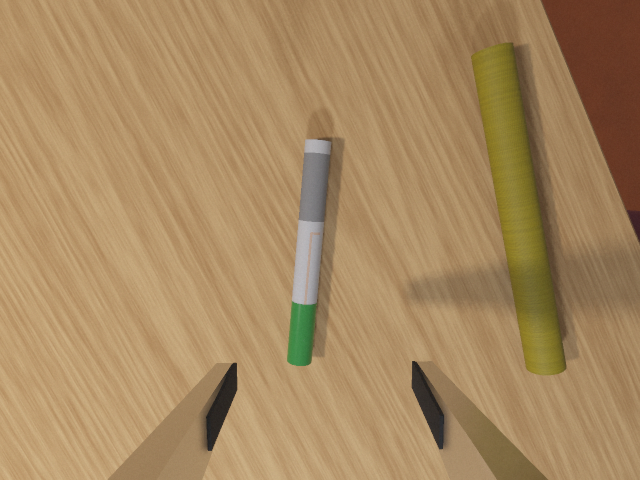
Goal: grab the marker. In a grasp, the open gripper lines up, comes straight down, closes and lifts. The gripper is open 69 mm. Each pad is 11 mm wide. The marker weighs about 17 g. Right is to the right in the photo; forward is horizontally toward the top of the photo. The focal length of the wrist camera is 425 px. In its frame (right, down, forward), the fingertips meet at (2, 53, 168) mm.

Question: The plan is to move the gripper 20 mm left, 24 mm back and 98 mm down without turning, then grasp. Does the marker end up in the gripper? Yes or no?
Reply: No
